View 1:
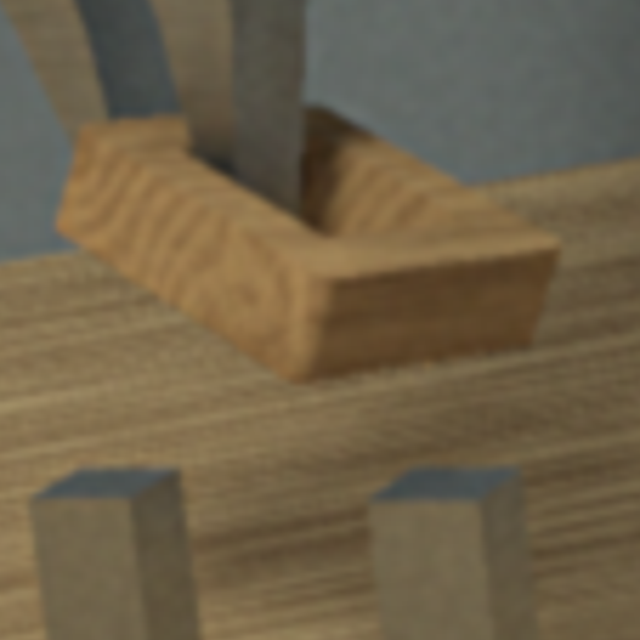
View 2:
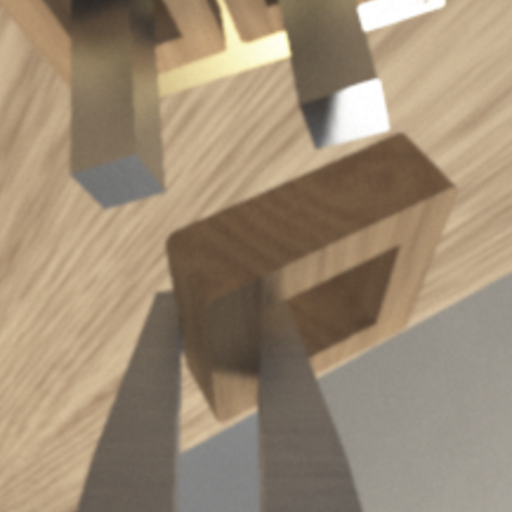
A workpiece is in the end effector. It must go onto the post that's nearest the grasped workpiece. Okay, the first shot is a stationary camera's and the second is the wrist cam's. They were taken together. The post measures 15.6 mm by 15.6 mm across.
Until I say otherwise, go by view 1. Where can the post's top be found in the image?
(444, 484)
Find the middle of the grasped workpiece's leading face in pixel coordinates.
(294, 286)
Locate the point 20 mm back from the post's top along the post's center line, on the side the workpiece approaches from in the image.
(427, 335)
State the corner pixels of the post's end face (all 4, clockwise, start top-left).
(366, 500), (412, 467), (521, 467), (478, 501)
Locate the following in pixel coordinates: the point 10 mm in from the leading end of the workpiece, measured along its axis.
(314, 217)
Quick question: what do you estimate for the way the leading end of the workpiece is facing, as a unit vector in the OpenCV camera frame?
[-0.25, 0.90, 0.35]
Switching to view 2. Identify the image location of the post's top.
(344, 117)
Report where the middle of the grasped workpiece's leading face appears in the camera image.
(284, 261)
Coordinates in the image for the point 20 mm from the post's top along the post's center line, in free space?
(363, 200)
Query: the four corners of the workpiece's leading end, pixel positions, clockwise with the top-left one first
(162, 234), (407, 127), (368, 279), (185, 368)
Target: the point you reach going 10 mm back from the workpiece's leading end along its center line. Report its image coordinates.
(312, 299)
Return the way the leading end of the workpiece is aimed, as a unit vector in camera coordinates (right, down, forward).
[-0.47, -0.72, 0.51]
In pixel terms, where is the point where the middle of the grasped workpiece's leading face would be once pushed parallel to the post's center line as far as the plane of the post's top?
(267, 147)
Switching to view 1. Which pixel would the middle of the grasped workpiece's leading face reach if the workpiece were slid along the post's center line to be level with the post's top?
(318, 488)
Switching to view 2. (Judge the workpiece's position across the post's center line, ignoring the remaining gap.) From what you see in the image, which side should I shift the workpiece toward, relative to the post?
The right
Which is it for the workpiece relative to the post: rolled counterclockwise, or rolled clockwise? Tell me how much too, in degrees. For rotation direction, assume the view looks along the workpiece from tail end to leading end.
Clockwise, 19°
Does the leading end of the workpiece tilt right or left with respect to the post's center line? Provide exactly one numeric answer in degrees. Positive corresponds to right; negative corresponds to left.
-24
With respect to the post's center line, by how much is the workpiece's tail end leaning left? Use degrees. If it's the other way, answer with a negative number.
-24
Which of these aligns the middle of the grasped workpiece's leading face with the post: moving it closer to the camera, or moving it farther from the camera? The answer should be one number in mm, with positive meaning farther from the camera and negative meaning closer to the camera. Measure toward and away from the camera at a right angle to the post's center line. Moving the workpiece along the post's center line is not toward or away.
-4.1
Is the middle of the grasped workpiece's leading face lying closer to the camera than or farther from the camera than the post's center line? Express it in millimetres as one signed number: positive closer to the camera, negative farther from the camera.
-4.1
